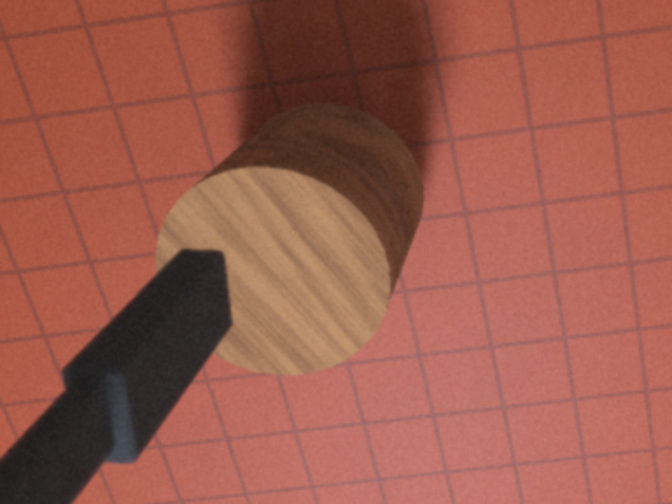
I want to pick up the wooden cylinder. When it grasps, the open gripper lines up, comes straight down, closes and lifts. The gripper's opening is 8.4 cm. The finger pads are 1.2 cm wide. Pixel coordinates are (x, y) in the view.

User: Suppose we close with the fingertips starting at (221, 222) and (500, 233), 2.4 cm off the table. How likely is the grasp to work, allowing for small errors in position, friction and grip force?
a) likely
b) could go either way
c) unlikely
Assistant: c
